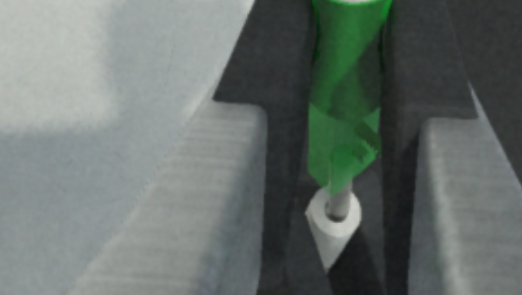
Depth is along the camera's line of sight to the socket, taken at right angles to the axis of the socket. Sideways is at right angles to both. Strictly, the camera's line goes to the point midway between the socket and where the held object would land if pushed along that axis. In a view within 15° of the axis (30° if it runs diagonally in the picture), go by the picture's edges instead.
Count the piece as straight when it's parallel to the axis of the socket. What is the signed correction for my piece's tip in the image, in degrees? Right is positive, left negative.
-12°
